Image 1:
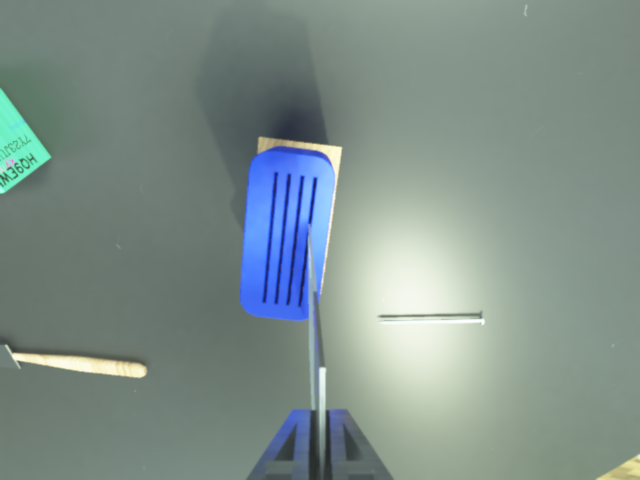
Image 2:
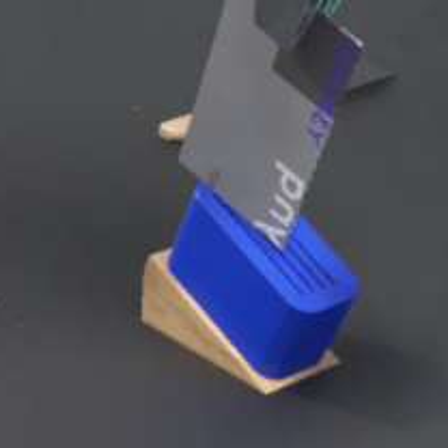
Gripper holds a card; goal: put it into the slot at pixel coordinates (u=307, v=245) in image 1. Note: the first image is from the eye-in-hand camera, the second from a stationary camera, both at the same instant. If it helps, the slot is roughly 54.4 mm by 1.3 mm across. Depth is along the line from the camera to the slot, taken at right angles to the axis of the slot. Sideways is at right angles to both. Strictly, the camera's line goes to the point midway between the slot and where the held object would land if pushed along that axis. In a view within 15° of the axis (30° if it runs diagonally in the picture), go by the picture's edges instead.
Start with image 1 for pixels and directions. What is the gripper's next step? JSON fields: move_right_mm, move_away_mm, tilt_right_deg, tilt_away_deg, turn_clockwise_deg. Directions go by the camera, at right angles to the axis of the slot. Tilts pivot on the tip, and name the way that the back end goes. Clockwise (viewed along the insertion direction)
{"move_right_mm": -2.4, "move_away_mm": -16.4, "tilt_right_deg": -3, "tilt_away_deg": -2, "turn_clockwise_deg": 7}

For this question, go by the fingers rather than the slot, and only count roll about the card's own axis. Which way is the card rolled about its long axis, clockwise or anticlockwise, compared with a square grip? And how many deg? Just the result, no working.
0°
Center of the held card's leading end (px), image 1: (309, 288)
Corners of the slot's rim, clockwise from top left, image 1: (313, 180), (316, 180), (301, 304), (298, 304)
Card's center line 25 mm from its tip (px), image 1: (311, 321)
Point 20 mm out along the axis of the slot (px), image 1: (305, 262)
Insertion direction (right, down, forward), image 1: [0.00, -0.28, 0.96]
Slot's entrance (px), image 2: (258, 243)
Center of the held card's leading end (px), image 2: (230, 204)
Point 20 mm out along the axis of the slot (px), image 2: (278, 201)
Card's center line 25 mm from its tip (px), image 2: (249, 149)
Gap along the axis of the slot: 5.3 mm
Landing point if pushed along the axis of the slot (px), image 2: (225, 215)
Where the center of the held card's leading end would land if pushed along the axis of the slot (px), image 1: (310, 283)
